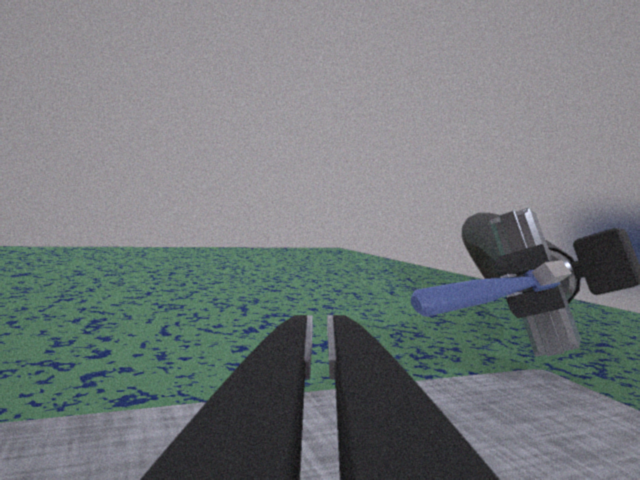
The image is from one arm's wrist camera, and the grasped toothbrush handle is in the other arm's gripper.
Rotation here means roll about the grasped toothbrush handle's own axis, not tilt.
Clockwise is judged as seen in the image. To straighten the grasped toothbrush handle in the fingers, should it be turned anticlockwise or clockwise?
Clockwise
